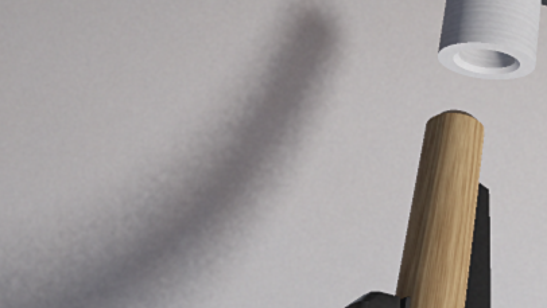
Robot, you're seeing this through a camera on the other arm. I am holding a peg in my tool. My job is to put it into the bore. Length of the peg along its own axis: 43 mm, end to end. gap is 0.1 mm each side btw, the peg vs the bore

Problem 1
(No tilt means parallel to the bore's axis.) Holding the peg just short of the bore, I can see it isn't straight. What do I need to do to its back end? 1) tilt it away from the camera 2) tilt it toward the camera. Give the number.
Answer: 1

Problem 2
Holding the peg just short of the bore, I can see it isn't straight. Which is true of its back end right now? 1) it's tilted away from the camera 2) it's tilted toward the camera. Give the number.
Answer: 2

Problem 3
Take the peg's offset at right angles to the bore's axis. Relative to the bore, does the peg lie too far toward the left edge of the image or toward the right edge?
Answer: It lies too far toward the left edge.

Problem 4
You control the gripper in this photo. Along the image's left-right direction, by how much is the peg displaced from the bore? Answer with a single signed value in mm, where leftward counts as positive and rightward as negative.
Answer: +4.3 mm
